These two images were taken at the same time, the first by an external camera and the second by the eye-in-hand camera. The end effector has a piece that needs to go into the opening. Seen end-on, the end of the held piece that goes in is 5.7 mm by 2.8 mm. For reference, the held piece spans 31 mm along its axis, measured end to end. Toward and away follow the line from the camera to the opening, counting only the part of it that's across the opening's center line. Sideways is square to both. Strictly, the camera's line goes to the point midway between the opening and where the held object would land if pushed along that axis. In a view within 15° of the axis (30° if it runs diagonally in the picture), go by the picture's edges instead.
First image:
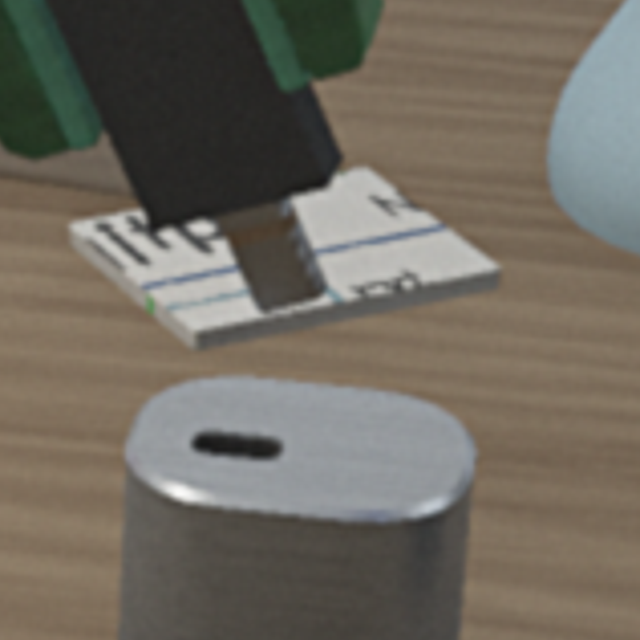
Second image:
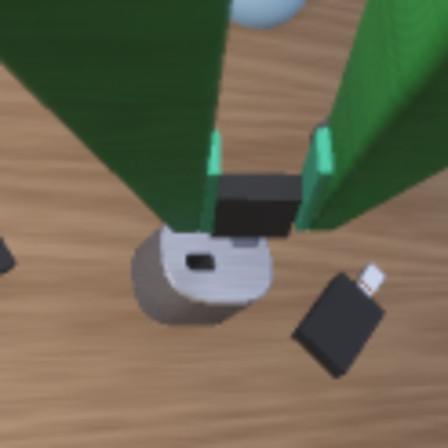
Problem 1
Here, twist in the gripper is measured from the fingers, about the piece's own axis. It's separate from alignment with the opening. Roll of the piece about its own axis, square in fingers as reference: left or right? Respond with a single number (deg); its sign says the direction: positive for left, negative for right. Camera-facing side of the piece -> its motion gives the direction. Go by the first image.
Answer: 2
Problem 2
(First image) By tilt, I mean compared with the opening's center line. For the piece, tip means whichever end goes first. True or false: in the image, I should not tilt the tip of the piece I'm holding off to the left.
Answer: False
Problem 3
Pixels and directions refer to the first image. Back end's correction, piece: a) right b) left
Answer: a
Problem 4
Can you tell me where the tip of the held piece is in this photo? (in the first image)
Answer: [293, 299]
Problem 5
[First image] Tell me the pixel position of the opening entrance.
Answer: [237, 445]
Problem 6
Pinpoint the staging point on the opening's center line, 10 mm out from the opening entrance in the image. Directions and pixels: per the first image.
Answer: [243, 328]
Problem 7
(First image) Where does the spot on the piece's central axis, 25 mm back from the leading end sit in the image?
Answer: [166, 11]
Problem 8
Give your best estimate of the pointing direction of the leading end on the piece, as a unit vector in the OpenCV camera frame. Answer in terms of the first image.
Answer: [0.38, 0.80, 0.46]
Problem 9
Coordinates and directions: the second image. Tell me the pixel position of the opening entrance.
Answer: [200, 262]
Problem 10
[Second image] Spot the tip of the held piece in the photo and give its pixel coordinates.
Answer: [244, 241]
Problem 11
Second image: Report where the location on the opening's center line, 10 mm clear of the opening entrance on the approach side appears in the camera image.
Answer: [222, 245]
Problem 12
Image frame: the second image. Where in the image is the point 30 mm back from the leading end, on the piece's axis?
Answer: [258, 188]
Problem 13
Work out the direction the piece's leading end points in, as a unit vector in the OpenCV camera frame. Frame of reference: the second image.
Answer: [-0.01, 0.34, 0.94]
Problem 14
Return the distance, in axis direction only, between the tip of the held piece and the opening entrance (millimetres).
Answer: 12.9 mm
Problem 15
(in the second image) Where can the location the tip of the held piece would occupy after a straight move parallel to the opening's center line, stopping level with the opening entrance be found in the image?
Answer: [215, 263]
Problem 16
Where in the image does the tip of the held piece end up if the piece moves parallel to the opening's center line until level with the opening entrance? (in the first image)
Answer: [283, 451]
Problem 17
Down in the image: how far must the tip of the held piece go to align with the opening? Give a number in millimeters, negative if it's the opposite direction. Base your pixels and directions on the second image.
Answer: -2.1
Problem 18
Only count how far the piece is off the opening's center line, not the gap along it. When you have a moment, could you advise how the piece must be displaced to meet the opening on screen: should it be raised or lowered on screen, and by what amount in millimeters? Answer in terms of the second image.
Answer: Raised, 2.1 mm
